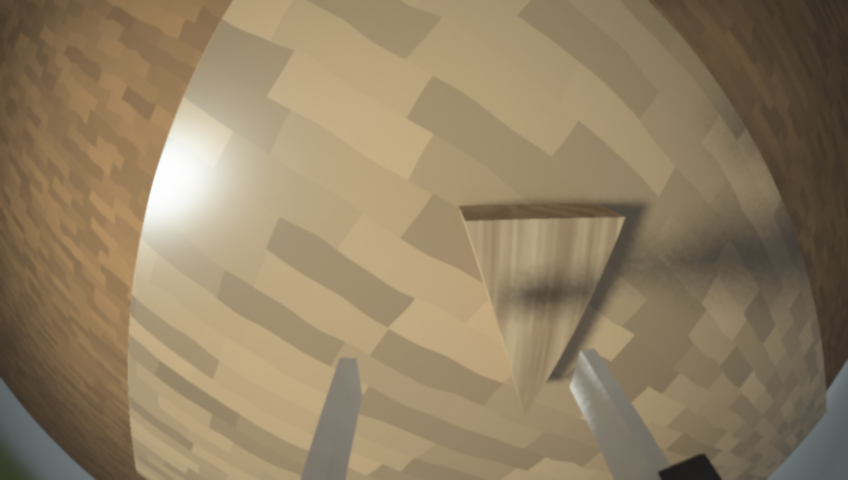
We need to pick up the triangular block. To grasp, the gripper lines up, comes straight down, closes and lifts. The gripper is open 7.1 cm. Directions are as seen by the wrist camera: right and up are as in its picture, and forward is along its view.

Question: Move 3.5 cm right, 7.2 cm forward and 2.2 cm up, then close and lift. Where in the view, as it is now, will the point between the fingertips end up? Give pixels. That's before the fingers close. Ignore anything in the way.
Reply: (518, 280)

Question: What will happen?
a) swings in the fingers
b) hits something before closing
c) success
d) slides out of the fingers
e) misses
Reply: c
